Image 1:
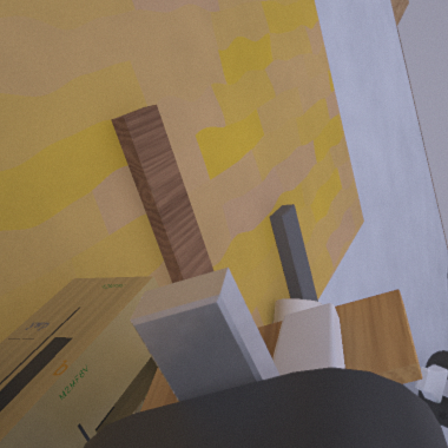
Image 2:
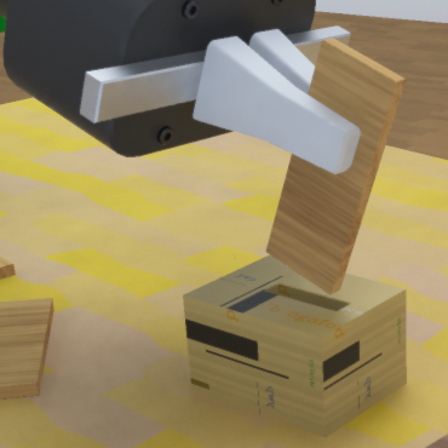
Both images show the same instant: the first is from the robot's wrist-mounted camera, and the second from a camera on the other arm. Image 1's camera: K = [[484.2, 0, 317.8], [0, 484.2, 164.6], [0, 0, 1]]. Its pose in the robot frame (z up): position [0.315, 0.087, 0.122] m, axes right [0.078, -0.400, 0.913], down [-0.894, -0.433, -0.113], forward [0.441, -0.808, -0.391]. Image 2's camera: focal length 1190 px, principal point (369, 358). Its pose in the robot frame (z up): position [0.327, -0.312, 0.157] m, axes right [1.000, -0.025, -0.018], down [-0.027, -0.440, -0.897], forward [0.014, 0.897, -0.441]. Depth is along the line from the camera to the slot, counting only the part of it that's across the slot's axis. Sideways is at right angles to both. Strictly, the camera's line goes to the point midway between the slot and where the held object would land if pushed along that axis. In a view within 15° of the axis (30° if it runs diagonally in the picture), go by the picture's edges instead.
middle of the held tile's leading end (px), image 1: (152, 397)
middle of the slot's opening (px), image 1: (137, 391)
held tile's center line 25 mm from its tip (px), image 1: (251, 371)
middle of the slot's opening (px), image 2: (306, 296)
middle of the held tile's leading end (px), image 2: (302, 271)
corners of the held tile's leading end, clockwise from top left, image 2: (265, 252), (275, 248), (339, 290), (330, 295)
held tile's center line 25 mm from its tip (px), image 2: (325, 191)
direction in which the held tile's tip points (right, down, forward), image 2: [-0.27, 0.79, 0.55]
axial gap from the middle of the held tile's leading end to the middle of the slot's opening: 6.6 mm
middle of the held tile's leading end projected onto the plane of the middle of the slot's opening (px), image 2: (303, 293)
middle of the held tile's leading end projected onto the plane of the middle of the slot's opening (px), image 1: (130, 395)

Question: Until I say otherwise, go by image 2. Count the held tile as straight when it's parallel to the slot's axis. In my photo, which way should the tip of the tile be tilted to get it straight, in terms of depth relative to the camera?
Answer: Toward the camera

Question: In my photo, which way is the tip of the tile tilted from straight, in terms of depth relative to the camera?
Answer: Away from the camera

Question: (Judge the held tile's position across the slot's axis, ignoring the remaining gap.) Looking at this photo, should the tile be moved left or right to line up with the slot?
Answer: It should be moved right.

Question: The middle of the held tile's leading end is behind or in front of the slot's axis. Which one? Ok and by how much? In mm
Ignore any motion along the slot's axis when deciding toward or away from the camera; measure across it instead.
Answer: 2.2 mm behind

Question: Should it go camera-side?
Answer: Yes.

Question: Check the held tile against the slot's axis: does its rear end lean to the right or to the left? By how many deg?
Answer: 16° right
